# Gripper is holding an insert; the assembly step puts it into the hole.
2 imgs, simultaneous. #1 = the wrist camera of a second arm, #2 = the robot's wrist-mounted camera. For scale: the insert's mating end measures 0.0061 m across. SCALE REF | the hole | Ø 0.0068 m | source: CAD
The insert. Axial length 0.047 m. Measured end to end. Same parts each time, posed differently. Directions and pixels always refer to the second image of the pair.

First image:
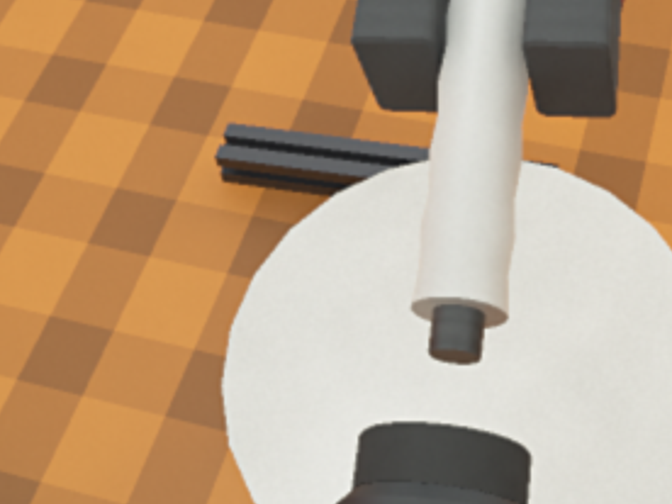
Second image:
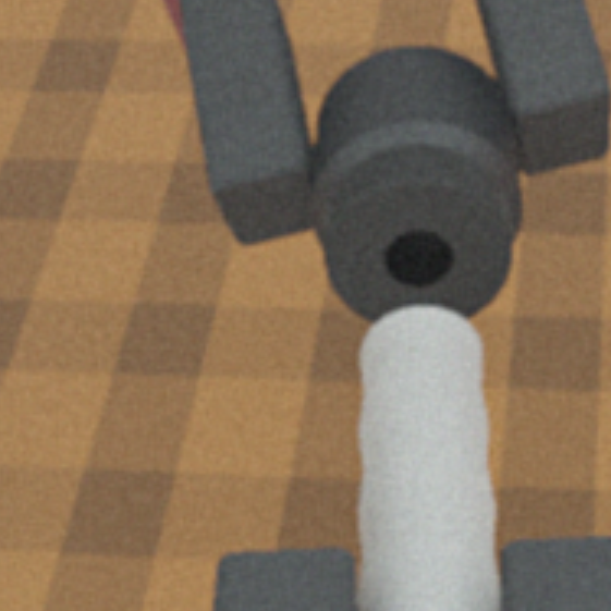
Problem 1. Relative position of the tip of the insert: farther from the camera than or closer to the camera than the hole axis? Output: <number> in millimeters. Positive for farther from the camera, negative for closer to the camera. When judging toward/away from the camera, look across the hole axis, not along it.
0.0

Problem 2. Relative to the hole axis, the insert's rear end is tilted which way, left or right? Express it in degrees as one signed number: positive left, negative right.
0.0

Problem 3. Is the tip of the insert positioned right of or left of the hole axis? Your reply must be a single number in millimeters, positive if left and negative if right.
0.0

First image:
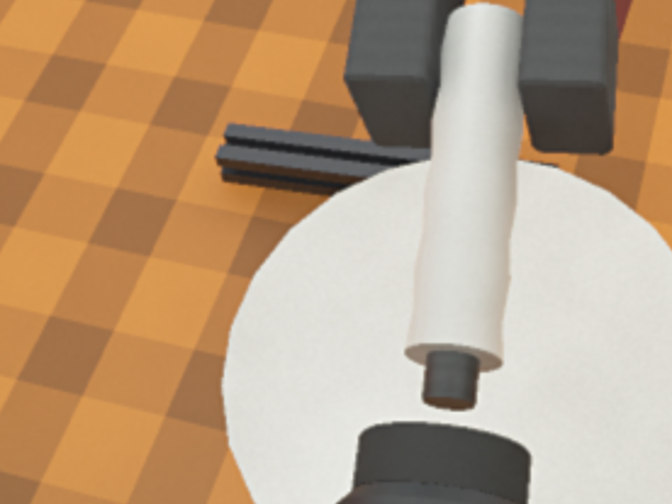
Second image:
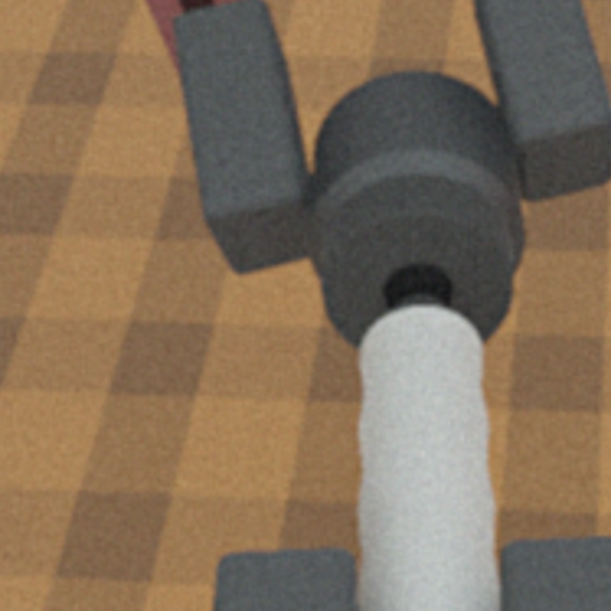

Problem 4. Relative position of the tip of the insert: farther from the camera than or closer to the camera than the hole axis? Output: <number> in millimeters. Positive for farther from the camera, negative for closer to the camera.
0.0

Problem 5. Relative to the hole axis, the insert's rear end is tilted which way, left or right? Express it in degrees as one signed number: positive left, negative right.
0.0

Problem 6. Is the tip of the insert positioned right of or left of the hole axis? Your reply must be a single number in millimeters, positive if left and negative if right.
-0.1

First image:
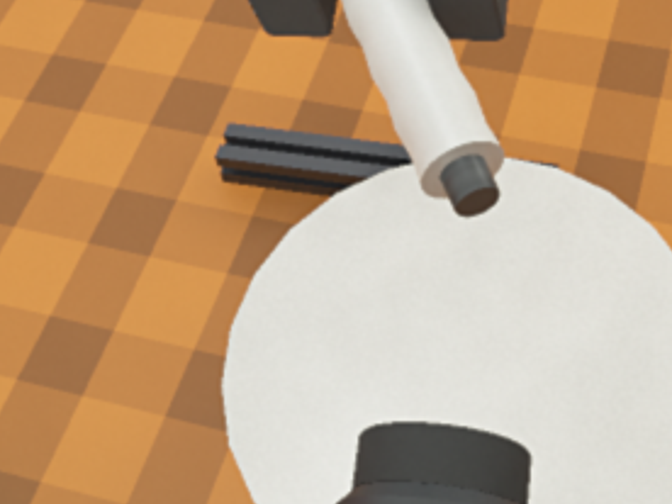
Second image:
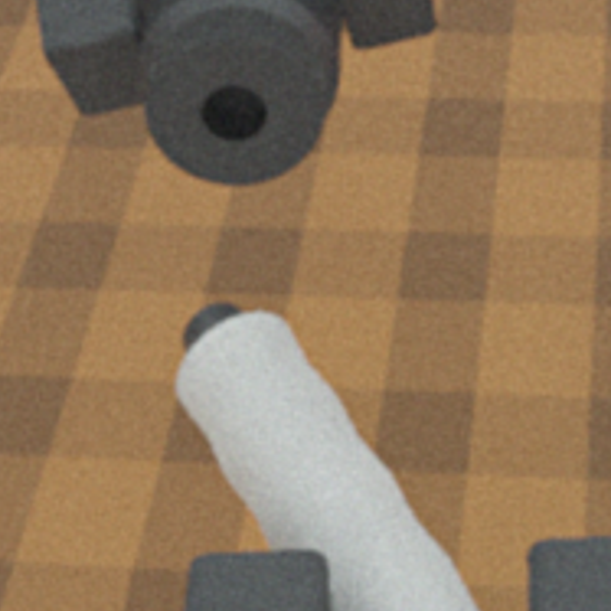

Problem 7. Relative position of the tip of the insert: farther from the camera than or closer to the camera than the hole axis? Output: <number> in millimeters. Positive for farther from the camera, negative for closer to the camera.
3.7

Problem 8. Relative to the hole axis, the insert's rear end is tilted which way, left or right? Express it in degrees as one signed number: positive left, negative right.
-29.3

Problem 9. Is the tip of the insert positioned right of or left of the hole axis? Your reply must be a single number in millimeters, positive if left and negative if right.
-0.5
